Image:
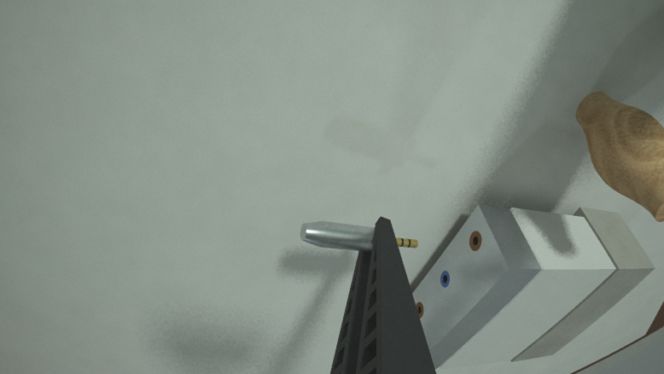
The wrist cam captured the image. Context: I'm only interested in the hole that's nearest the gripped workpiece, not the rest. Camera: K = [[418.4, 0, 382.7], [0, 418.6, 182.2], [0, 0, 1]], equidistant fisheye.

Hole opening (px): (475, 240)
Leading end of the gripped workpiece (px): (416, 243)

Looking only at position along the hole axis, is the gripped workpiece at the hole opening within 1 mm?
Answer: No
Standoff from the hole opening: 31.9 mm
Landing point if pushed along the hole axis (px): (477, 248)
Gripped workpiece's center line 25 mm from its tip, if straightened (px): (360, 239)
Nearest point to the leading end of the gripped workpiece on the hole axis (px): (414, 236)

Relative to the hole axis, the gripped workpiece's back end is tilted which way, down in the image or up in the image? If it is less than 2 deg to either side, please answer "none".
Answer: none

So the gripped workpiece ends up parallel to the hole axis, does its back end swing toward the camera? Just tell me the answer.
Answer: No

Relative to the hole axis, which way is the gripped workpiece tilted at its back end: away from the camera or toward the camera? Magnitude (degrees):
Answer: Toward, 7.2 deg

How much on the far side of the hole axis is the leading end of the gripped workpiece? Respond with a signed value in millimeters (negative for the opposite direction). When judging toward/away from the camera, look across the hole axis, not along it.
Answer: -2.0
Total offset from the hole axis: 3.7 mm
